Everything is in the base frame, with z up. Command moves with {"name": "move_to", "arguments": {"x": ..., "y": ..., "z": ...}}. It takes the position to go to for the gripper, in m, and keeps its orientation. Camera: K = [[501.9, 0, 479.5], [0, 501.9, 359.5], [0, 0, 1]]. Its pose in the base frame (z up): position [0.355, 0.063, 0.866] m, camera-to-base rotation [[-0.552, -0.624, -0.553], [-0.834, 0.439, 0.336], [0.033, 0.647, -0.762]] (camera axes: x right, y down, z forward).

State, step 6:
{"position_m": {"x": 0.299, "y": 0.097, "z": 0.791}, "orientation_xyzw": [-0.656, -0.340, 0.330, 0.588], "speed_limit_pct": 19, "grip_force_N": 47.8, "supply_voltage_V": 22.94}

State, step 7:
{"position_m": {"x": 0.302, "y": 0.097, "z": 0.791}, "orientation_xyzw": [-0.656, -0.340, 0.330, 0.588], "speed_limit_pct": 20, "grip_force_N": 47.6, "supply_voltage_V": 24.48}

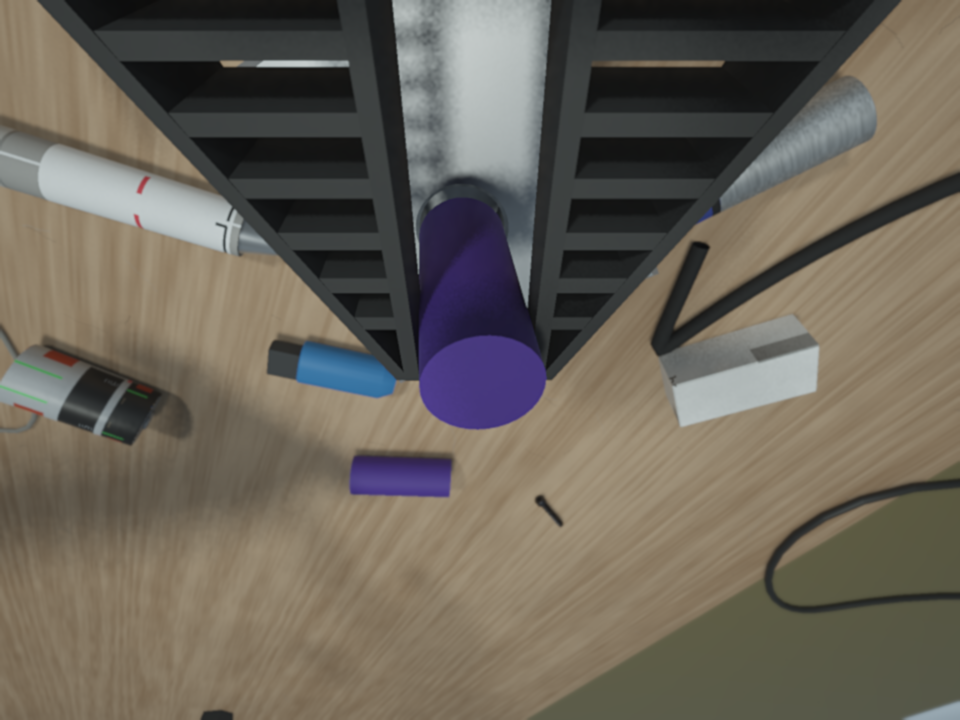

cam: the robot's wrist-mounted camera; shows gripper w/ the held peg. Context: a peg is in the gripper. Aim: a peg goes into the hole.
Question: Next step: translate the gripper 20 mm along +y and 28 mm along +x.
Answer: {"name": "move_to", "arguments": {"x": 0.330, "y": 0.117, "z": 0.791}}
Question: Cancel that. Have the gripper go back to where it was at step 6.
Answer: {"name": "move_to", "arguments": {"x": 0.299, "y": 0.097, "z": 0.791}}
